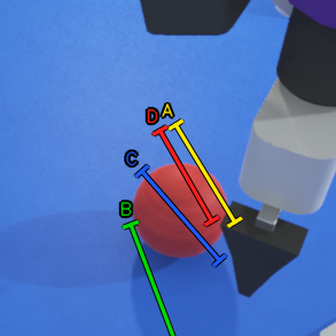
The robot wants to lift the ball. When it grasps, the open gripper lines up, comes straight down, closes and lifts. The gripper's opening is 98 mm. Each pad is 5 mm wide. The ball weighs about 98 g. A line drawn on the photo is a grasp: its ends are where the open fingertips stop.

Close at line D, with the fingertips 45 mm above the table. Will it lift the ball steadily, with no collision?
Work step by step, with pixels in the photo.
Open fingertips: (160, 130) and (211, 221)
Way in: a finger hits the ball at (211, 213).
Answer: No
